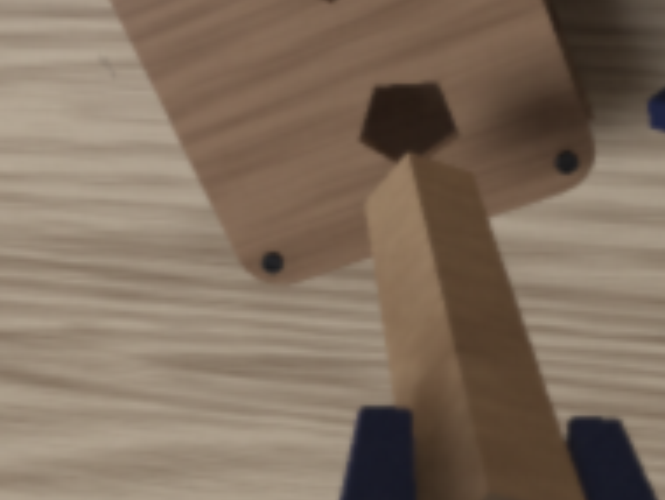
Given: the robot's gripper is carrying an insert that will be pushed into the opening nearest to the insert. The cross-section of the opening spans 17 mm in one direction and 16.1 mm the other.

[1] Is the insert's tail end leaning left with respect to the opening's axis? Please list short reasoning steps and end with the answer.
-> Leading end at [423, 203]
50 mm back along its center line: [476, 420]
If it were straight, that would be at [443, 431]
The difference has a component of 33.7 px right
At about 9.29 px/mm, that's 33.7 / 9.29 = 3.6 mm
Its tail end leans asin(3.6 / 50) = 4° that way, so its leading end points left
=> No
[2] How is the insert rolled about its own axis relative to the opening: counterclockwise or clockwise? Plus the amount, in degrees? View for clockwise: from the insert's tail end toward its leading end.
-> Clockwise, 24°
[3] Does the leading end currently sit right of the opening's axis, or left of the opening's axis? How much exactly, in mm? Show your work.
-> Leading end at [423, 203], opening at [408, 123]
Gap along the axis ≈ 25.4 mm
Pushed straight in, it lands at [416, 127]
Its miss has a component of 7.7 px right
Scale that way ≈ 6.04 px/mm
Offset = 7.7 / 6.04 = 1.3 mm
=> Right, 1.3 mm
